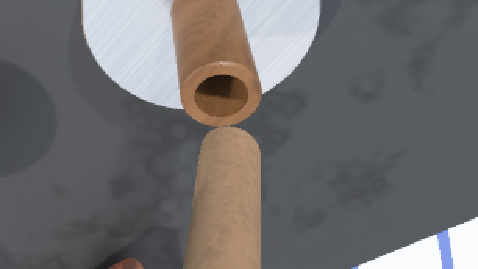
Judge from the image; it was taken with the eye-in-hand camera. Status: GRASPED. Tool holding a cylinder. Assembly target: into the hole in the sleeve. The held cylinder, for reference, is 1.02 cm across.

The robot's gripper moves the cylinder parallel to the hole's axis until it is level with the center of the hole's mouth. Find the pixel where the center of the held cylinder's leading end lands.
(219,90)

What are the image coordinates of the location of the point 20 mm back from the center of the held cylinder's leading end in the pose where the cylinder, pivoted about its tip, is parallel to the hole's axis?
(252,258)

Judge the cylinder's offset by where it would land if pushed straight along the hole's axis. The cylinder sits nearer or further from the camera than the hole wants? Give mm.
Nearer, 1.4 mm.

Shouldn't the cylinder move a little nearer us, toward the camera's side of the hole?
No

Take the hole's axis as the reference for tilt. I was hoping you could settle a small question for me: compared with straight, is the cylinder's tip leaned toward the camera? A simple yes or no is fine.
No

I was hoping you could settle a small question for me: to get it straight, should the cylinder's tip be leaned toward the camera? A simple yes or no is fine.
Yes

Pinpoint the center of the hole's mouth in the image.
(221,96)

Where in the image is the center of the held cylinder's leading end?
(230,149)
